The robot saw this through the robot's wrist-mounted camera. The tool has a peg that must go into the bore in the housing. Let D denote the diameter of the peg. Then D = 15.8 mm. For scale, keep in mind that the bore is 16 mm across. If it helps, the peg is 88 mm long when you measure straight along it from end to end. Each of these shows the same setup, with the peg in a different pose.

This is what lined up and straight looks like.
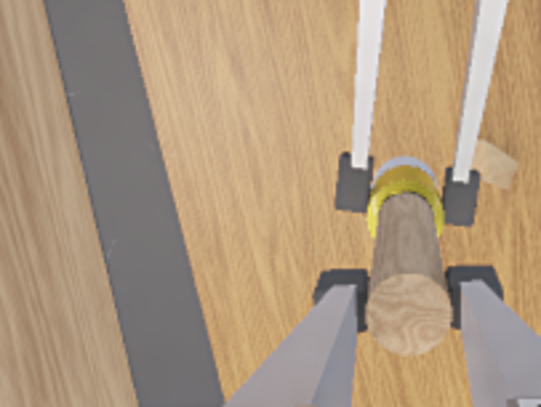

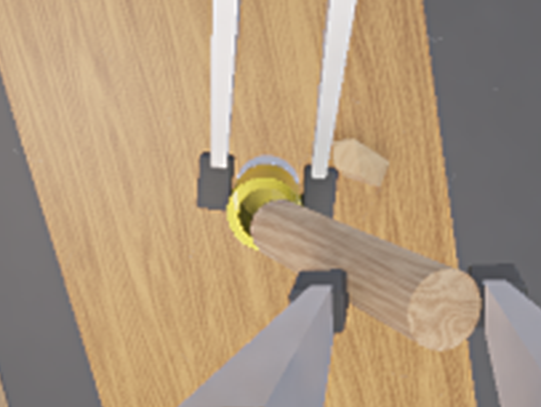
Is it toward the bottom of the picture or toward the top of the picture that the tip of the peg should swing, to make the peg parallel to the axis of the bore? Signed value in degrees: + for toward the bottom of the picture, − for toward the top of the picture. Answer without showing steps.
-0.2
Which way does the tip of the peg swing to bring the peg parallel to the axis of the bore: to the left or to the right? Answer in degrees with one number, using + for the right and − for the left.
20.4
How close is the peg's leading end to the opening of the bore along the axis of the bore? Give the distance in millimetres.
Can't tell exactly from nearly end-on: about 11 to 39 mm. A side view would settle it.

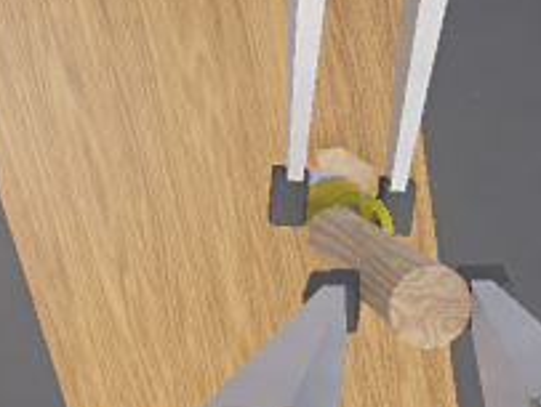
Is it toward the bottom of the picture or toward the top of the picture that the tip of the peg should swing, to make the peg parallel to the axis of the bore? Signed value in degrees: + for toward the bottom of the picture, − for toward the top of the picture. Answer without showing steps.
-2.5
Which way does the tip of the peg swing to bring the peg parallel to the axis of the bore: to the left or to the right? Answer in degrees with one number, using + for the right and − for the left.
1.7
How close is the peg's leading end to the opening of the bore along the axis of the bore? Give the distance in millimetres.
Can't tell exactly at this size: about 0 to 13 mm. A closer look would help.

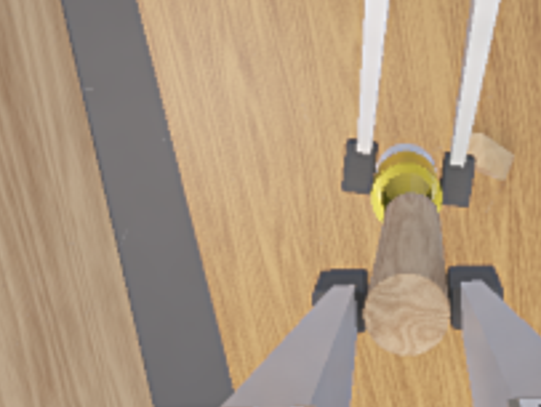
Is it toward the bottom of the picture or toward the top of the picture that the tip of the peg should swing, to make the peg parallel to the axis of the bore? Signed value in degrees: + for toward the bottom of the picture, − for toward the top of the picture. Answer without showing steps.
0.1
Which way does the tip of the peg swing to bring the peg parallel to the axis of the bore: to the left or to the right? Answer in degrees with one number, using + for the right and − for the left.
-1.3
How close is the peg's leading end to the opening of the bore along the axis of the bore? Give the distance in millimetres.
Can't tell exactly from nearly end-on: about 14 to 43 mm. A side view would settle it.

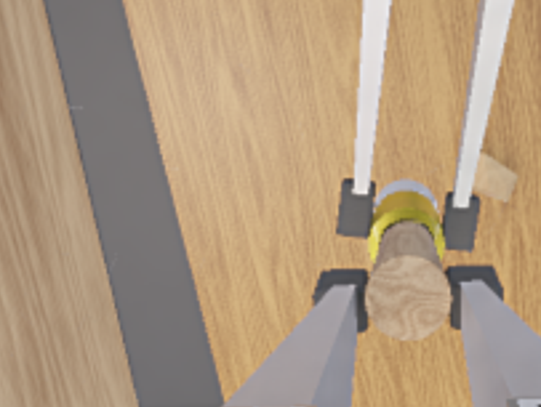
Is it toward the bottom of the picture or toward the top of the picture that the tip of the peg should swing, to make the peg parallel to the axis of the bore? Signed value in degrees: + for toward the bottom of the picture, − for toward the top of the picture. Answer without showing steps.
-7.3
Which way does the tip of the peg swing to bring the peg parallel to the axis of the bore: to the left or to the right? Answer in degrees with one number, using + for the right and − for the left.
-0.3
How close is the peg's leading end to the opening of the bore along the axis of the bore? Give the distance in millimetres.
Can't tell exactly from nearly end-on: about 0 to 20 mm. A side view would settle it.

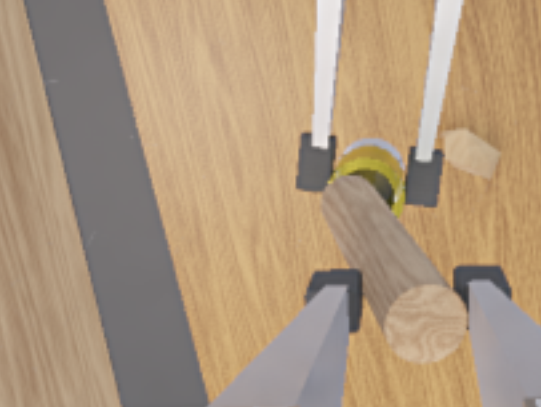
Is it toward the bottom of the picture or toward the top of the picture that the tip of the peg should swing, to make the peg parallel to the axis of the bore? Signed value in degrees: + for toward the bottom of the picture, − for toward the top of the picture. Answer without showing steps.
5.0
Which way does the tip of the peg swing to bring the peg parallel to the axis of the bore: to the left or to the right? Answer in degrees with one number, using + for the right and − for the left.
12.2
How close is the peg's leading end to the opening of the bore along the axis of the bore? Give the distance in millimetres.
Can't tell exactly from nearly end-on: about 0 to 17 mm. A side view would settle it.

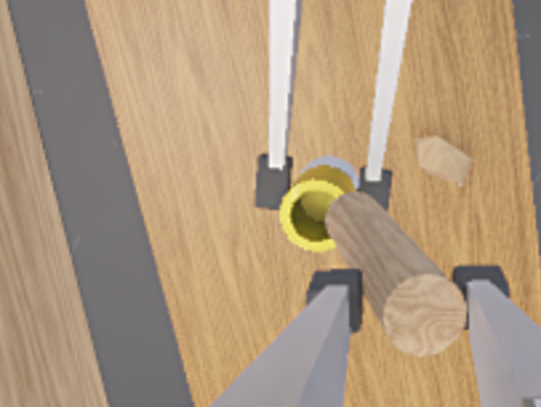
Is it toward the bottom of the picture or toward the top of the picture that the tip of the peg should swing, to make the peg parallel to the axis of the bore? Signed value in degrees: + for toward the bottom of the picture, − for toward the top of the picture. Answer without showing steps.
0.2
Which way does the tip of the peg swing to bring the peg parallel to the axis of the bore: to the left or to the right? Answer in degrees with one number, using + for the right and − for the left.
11.2
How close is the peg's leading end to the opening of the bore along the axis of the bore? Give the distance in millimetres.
Can't tell exactly from nearly end-on: about 8 to 36 mm. A side view would settle it.

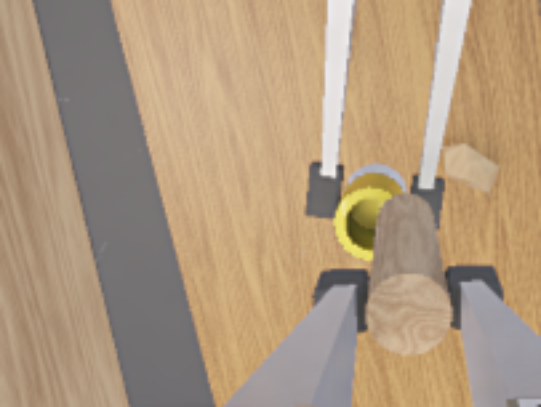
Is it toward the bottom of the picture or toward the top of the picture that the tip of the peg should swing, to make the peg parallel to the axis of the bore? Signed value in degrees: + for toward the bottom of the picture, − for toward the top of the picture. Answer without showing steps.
0.0
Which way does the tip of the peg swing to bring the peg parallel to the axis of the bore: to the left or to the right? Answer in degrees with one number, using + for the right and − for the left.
0.0
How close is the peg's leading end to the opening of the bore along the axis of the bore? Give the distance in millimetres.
Can't tell exactly from nearly end-on: about 2 to 30 mm. A side view would settle it.
